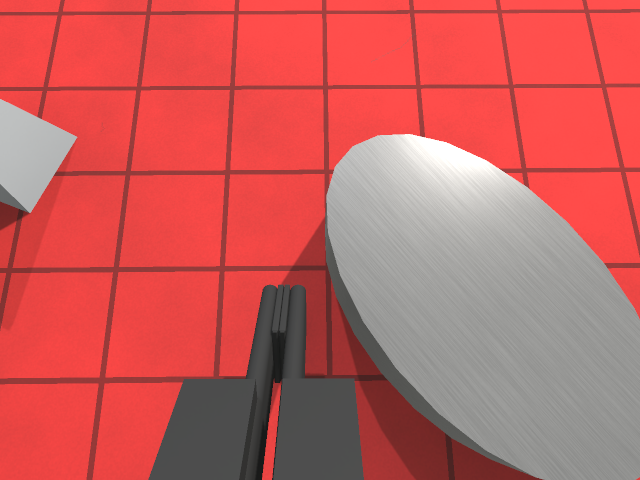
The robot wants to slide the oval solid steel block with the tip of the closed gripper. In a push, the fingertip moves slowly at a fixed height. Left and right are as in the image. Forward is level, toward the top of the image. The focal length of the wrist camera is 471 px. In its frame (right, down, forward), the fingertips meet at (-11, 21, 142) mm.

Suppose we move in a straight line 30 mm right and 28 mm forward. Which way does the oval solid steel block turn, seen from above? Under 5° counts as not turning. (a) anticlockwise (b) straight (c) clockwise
c

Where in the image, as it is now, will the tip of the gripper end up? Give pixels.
(380, 221)
